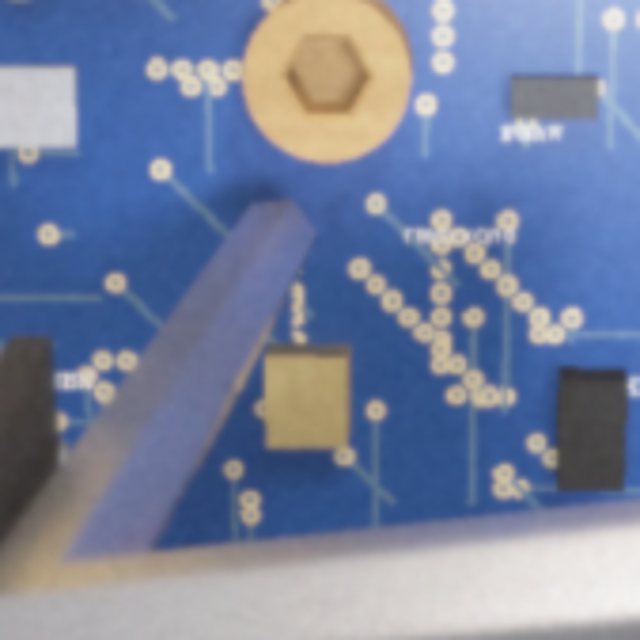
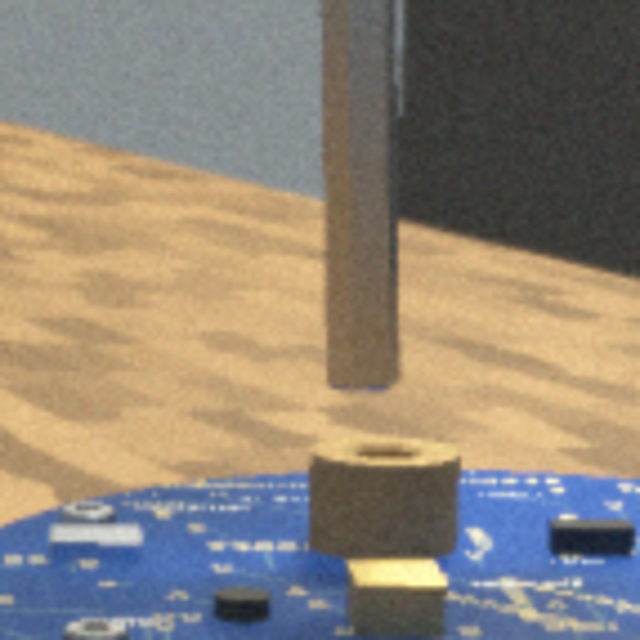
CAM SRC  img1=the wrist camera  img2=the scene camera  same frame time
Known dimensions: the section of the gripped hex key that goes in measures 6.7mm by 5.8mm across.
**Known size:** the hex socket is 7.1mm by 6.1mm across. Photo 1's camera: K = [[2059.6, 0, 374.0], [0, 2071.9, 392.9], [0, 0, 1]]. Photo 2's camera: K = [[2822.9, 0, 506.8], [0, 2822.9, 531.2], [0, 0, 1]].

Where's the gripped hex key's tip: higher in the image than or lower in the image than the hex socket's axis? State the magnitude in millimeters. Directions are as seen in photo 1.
12 mm lower
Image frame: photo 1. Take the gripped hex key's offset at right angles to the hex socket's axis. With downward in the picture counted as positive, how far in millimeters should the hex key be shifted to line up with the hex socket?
-12 mm
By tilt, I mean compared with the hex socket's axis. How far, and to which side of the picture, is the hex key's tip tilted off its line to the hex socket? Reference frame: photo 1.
2° to the right
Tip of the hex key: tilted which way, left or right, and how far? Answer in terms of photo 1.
2° to the right
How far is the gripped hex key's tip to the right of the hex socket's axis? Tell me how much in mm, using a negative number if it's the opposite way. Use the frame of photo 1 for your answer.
-4
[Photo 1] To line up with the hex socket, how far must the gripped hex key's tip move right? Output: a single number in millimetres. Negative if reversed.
4
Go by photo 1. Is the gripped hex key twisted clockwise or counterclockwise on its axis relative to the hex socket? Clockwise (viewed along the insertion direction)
Counterclockwise
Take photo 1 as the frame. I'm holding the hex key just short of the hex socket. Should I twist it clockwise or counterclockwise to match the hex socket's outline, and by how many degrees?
Clockwise, 8 degrees.
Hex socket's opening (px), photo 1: (326, 78)
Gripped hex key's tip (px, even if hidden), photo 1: (277, 235)
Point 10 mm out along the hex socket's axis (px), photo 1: (318, 96)
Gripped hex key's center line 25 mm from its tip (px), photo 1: (232, 309)
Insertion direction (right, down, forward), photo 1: [0.04, -0.29, 0.96]
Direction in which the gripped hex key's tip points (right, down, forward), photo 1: [0.08, -0.28, 0.96]
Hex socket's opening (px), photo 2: (385, 450)
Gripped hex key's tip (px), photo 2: (363, 387)
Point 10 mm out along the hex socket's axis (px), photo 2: (389, 344)
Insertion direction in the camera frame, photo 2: [-0.04, 0.98, 0.22]
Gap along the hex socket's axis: 8 mm
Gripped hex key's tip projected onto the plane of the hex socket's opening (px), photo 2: (360, 475)
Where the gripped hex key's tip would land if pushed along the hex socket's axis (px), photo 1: (285, 215)
